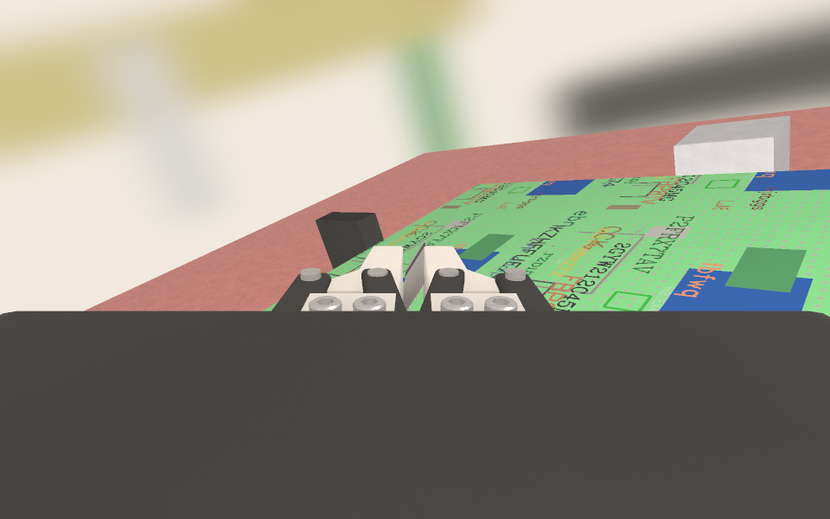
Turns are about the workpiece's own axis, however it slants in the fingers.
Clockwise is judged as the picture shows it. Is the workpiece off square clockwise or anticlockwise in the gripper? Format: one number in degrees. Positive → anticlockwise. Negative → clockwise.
-31
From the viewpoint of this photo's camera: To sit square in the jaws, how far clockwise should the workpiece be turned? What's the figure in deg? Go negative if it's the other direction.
-31
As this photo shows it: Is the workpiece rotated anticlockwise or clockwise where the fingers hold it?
clockwise
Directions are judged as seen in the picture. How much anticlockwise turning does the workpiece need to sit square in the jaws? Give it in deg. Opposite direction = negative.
31
